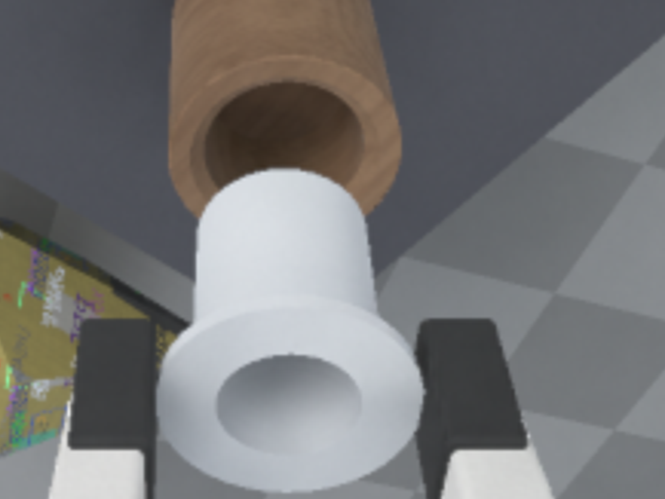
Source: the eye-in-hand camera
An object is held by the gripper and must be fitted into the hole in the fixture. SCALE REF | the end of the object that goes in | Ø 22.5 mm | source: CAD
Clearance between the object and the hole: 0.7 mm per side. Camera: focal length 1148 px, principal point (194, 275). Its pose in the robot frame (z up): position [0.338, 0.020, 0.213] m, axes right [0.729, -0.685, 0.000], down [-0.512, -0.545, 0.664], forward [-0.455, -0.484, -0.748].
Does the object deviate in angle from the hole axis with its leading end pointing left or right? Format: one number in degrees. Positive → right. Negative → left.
1.6
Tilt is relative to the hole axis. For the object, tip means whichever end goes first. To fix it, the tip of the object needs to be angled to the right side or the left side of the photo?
It needs to be angled to the left side.
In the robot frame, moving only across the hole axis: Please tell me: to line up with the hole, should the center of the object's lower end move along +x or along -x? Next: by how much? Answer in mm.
0.6 mm +x
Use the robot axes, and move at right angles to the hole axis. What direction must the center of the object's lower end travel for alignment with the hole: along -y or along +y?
-y
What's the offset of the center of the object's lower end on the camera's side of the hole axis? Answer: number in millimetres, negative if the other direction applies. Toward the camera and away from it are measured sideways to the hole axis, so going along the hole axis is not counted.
0.9
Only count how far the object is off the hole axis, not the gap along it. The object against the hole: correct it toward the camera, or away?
away
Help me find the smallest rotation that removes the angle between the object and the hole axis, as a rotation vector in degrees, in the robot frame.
[2, 0, 0]
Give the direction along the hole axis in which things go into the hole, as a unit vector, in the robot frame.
[0.00, 0.00, -1.00]
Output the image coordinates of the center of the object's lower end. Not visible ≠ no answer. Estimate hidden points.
(281, 238)
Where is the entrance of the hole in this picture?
(284, 158)
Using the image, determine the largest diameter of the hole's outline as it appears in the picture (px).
162
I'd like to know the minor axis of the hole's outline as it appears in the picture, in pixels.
131
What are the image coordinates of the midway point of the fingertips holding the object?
(284, 357)
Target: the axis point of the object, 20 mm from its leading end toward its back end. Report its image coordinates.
(286, 342)
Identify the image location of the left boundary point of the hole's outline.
(204, 166)
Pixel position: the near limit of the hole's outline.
(278, 89)
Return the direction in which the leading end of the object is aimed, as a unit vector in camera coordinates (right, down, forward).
[0.03, -0.65, 0.76]
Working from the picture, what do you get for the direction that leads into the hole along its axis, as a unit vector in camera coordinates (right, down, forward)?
[0.00, -0.66, 0.75]
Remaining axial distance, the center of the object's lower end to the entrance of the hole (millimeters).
19.2 mm
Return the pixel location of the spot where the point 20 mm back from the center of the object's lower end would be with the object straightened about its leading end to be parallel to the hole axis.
(291, 344)
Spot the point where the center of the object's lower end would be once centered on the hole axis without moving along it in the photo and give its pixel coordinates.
(293, 242)
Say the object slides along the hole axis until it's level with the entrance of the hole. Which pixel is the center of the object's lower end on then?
(274, 154)
